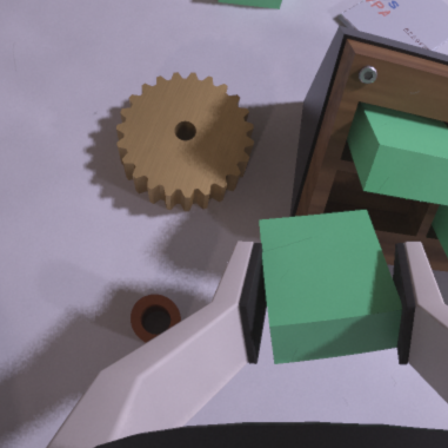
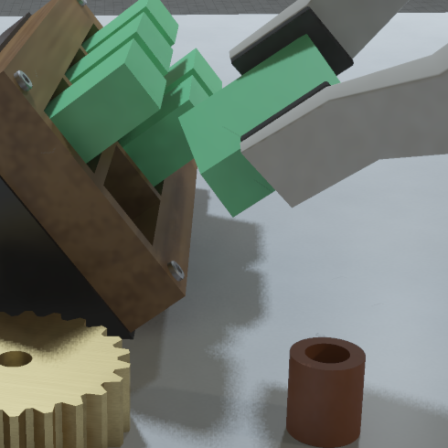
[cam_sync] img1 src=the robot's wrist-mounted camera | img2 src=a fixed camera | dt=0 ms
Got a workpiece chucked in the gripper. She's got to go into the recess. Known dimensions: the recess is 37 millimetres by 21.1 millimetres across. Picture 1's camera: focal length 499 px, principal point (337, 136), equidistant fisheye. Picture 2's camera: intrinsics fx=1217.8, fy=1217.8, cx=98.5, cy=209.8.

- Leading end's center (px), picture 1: (313, 235)
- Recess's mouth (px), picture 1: (378, 205)
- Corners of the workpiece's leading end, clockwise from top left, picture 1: (259, 219), (366, 209), (364, 248), (263, 258)
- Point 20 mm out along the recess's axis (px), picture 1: (391, 238)
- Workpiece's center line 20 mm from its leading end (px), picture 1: (324, 283)
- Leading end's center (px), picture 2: (204, 166)
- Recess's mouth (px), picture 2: (133, 193)
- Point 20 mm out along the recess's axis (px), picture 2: (191, 152)
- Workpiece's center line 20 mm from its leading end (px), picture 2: (272, 122)
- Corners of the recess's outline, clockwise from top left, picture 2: (116, 144), (160, 200), (152, 246), (103, 185)
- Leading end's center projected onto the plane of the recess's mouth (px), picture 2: (123, 223)
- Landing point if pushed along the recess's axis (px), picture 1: (307, 189)

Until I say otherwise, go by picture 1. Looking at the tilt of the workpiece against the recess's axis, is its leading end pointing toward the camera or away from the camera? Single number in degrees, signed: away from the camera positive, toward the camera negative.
-5

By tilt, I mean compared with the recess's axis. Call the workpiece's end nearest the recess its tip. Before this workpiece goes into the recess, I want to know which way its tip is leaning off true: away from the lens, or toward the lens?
Toward the lens

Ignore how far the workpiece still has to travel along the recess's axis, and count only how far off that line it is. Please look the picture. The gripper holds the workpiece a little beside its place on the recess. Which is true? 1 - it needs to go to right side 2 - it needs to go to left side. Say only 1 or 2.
1

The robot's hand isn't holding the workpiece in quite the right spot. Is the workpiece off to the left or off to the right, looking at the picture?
It's off to the left.

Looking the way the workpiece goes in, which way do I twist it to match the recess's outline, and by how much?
Clockwise, 16°

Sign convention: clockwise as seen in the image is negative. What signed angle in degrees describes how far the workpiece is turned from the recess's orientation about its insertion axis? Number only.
16

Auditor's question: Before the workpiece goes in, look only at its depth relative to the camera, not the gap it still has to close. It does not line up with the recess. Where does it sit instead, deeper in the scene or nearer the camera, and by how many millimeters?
Nearer the camera, 13 mm

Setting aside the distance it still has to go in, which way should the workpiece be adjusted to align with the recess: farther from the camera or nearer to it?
Farther

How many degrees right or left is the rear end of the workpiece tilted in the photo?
2° right.

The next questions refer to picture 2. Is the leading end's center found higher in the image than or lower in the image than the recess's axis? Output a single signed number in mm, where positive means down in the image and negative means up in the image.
5
